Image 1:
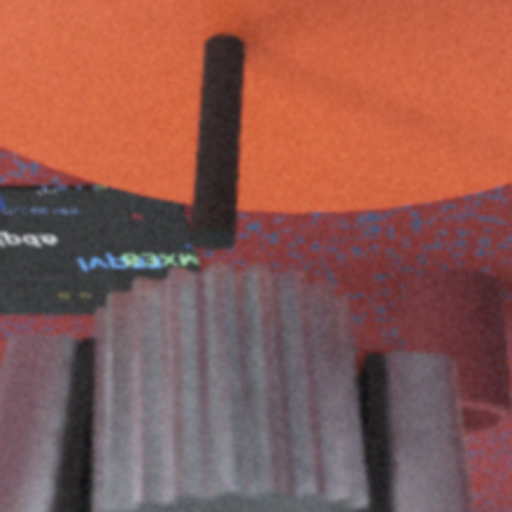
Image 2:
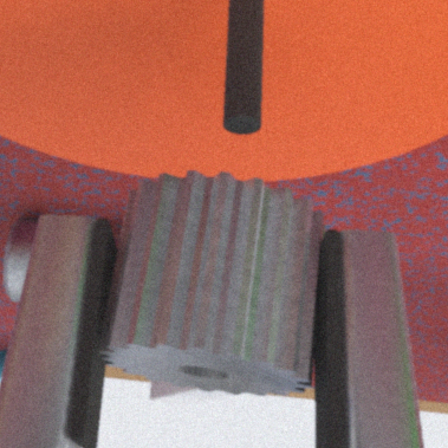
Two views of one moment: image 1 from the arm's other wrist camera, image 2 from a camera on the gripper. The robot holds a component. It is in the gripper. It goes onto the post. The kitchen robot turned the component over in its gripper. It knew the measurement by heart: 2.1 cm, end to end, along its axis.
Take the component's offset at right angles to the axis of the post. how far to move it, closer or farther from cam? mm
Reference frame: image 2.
closer, 4.0 mm
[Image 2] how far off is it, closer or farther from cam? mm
farther, 4.0 mm
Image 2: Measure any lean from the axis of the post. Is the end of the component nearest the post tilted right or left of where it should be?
right
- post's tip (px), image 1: [212, 239]
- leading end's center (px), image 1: [222, 319]
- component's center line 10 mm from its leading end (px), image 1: [226, 411]
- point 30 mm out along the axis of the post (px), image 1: [196, 504]
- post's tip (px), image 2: [242, 125]
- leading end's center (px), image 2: [226, 214]
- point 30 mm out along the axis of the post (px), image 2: [234, 345]
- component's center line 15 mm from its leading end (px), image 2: [210, 323]
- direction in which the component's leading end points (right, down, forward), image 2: [0.14, -0.89, 0.43]
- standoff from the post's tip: 11.5 mm
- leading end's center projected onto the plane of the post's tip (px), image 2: [229, 138]
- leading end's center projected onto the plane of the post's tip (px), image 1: [227, 223]
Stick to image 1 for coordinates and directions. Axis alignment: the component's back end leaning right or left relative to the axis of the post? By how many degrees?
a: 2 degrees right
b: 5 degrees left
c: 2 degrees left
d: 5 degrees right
d
